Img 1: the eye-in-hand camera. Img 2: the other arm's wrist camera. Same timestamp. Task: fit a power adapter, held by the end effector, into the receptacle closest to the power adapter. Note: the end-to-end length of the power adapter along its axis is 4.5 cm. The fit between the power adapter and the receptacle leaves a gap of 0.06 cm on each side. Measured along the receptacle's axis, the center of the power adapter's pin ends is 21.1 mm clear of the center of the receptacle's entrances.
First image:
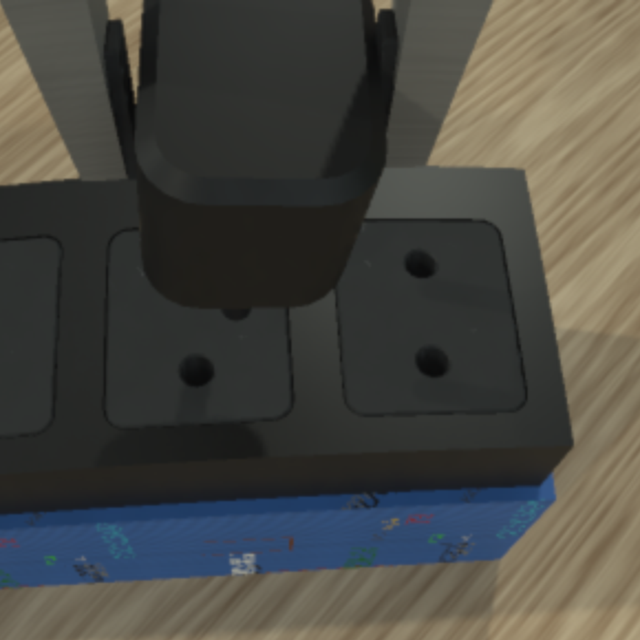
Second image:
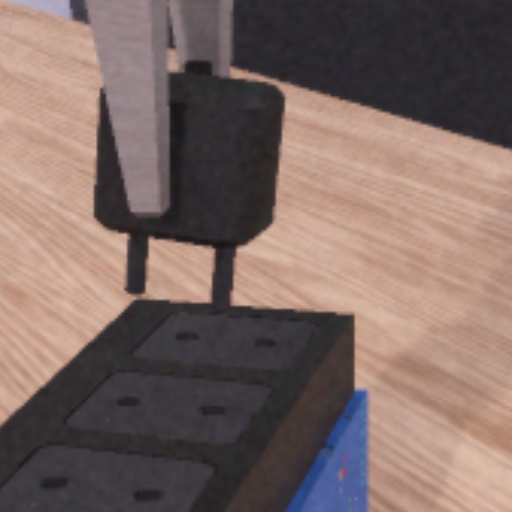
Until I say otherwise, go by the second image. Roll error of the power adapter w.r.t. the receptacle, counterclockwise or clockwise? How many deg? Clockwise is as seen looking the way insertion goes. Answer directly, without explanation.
0°
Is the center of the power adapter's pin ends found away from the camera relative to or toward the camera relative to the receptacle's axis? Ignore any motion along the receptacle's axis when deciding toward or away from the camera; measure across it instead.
away
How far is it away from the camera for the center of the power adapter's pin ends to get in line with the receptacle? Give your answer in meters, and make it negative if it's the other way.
-0.0061
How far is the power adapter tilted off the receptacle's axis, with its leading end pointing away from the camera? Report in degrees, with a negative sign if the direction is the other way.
-2
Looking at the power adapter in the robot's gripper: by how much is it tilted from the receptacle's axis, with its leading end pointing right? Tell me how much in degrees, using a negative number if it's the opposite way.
-7
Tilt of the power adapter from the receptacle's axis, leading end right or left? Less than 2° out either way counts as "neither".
left
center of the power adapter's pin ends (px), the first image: [234, 249]
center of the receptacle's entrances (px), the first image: [196, 318]
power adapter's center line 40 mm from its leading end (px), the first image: [258, 87]
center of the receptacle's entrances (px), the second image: [170, 404]
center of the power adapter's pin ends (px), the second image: [177, 300]
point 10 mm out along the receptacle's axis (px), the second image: [167, 361]
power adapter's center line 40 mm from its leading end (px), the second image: [191, 109]
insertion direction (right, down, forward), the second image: [0.08, 0.92, 0.38]
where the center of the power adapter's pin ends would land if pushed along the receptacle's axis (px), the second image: [182, 392]
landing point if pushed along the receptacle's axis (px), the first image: [236, 318]
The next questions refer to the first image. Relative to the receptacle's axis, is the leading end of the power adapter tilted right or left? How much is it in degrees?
left, 4°
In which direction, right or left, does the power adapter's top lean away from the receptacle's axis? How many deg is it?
right, 4°
